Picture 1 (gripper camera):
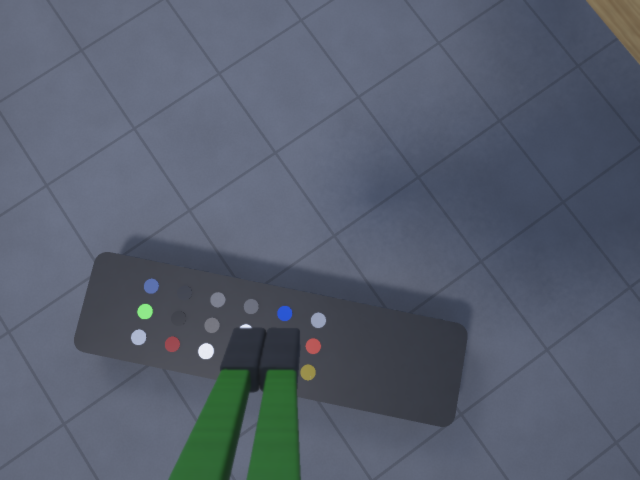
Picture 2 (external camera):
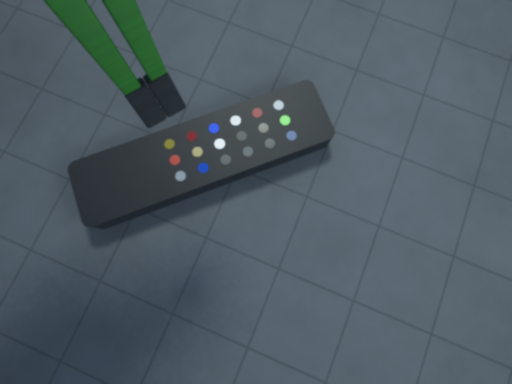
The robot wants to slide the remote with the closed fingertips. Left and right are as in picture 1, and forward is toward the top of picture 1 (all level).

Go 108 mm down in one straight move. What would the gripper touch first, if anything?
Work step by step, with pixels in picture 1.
Path of the gripper's tip: (267, 339) to (292, 315)
Height above the table: 99 mm to -9 mm
After 79 mm, a finger hits the remote at (271, 325).
Answer: The remote
